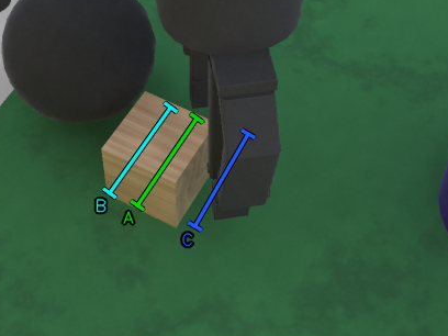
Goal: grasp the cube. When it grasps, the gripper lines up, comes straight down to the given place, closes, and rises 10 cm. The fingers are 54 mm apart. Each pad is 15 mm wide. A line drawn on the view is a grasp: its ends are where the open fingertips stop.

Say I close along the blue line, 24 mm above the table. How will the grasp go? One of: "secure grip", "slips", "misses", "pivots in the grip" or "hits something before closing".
misses
